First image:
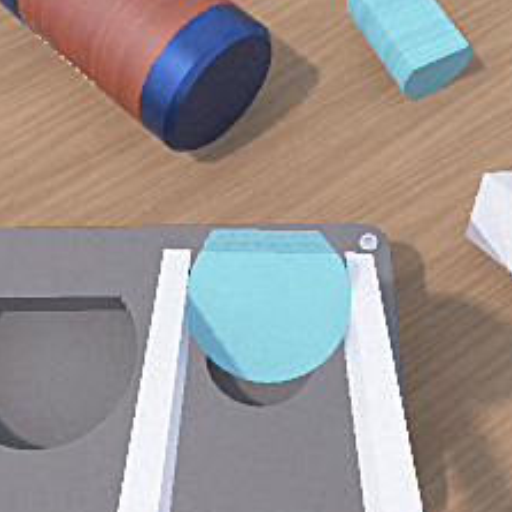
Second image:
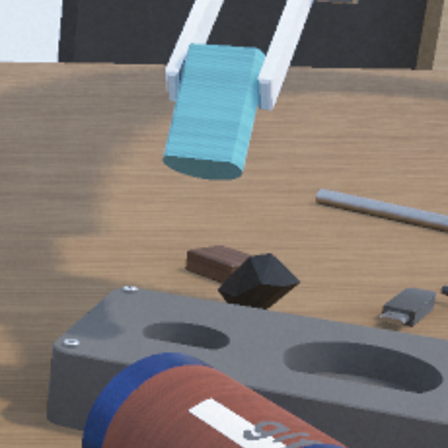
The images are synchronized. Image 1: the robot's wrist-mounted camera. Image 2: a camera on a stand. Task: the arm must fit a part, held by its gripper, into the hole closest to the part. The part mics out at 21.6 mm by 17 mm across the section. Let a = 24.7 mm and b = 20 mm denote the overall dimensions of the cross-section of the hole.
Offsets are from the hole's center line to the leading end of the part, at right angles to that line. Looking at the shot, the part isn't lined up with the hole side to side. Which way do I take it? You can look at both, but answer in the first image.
Left

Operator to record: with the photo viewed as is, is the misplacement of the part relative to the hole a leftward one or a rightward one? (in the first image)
Rightward

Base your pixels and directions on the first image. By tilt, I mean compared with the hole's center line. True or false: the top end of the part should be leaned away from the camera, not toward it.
True

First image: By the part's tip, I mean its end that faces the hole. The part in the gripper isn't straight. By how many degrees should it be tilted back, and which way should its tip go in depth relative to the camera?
30°, tip toward the camera

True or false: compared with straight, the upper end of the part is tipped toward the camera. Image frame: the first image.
True
